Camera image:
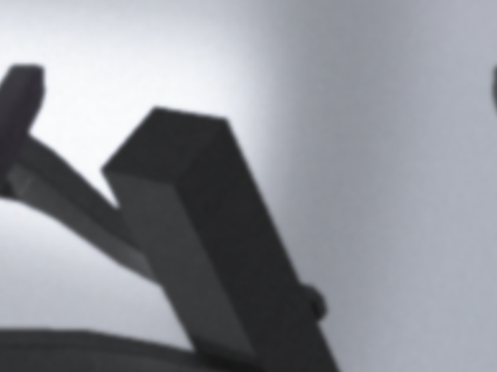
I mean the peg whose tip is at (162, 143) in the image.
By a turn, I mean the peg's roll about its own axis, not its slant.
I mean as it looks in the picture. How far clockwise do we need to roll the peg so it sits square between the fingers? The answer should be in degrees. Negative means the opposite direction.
-5
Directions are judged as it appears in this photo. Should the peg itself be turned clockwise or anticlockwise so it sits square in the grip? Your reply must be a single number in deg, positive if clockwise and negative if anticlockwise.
-5
